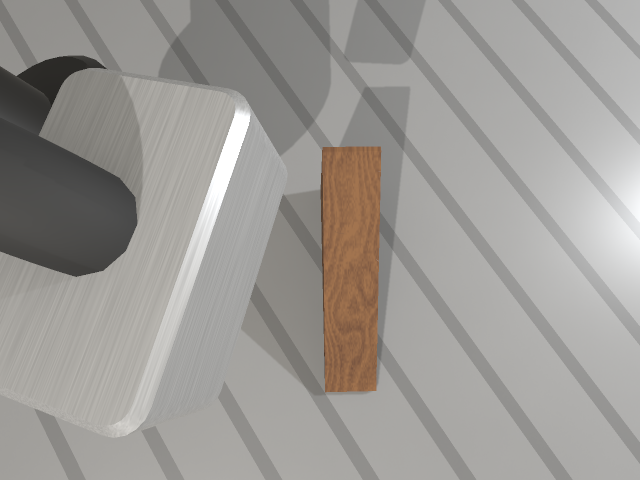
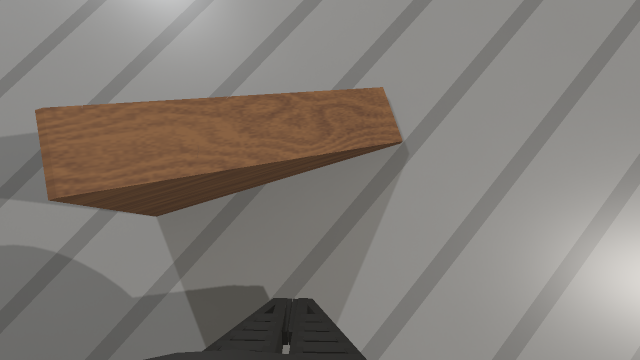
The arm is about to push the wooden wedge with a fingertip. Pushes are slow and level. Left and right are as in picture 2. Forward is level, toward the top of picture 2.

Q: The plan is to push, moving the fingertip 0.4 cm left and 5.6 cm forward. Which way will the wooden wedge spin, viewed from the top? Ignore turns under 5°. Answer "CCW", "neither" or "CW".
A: CCW

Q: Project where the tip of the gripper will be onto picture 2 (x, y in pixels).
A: [283, 136]

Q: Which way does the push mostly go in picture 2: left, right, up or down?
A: up

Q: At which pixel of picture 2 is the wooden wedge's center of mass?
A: [223, 150]
